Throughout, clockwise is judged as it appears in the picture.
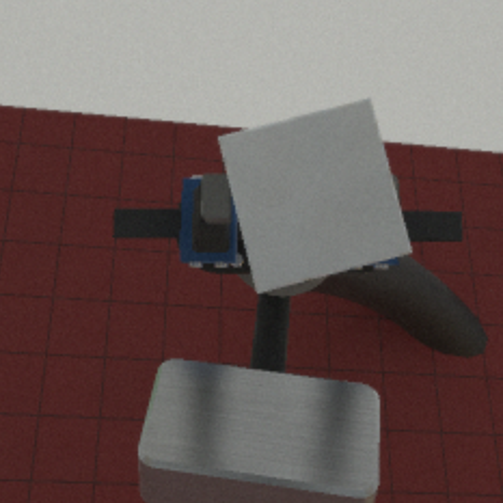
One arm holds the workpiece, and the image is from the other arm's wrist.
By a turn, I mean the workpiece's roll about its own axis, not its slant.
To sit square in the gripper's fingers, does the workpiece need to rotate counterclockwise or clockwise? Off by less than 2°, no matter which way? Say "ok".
Clockwise
